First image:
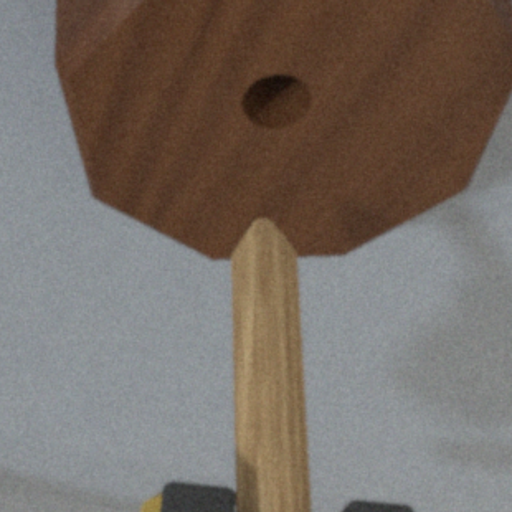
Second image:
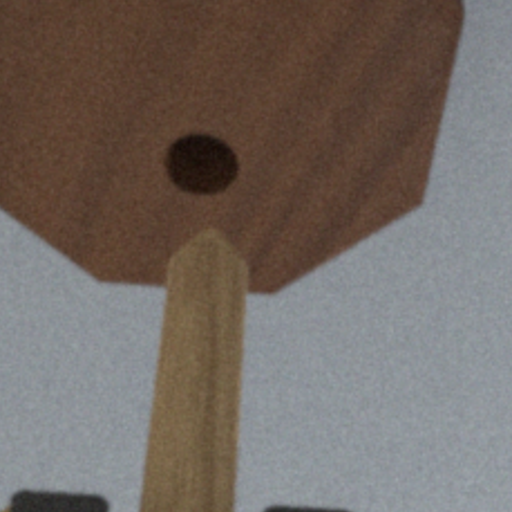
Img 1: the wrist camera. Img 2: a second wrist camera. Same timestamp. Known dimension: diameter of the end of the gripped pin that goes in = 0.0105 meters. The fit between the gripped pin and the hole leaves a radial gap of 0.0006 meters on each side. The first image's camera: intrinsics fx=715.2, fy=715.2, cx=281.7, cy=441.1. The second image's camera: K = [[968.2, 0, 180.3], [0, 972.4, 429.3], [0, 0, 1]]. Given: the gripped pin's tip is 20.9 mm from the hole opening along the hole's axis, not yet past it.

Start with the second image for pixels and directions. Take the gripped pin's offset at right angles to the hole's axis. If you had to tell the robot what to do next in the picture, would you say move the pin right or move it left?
I'd say move it left.
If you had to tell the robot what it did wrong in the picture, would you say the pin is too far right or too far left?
I'd say it's too far right.
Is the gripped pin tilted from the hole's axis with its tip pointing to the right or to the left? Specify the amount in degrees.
left, 2.6°
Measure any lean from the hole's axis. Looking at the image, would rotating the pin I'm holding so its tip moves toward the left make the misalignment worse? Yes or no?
Yes
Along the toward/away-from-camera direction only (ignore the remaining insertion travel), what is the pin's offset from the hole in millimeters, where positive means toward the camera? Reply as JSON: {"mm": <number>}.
{"mm": 4.9}
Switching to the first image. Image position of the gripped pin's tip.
[263, 225]
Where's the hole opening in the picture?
[276, 102]
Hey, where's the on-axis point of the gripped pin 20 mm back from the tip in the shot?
[267, 336]
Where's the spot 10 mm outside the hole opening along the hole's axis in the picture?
[282, 151]
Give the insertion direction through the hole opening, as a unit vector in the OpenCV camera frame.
[-0.09, -0.94, 0.33]
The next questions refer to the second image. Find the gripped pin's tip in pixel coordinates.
[211, 238]
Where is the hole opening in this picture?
[201, 165]
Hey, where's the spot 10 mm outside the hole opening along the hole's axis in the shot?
[193, 208]
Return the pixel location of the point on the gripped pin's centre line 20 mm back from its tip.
[201, 349]
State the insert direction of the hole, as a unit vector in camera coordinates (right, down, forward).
[0.12, -0.80, 0.59]
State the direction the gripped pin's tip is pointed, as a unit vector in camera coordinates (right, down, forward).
[0.08, -0.80, 0.59]
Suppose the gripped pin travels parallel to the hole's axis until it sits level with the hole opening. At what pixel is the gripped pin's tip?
[225, 142]
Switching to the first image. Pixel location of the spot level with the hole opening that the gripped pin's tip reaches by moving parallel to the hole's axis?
[253, 123]
